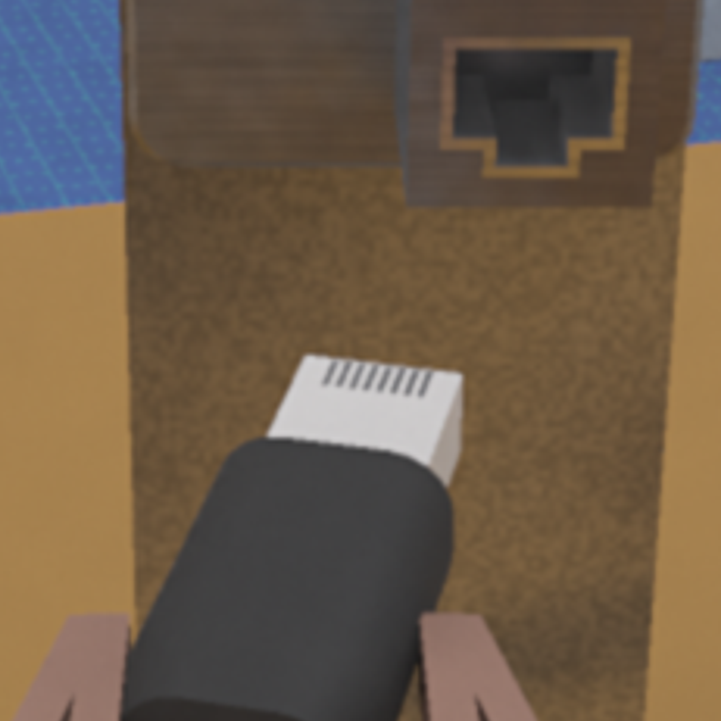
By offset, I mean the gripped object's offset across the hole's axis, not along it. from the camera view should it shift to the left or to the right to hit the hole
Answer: to the right

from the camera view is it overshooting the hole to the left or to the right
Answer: to the left

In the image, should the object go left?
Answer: No

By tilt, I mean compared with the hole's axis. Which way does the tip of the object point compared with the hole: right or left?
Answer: Right

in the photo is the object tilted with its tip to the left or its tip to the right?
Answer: right

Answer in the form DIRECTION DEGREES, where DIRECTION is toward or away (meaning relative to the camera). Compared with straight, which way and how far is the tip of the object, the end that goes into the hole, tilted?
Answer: toward 4

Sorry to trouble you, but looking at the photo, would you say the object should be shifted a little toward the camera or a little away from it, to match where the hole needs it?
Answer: toward

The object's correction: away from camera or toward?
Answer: Toward the camera.

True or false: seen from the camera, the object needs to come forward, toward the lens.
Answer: True
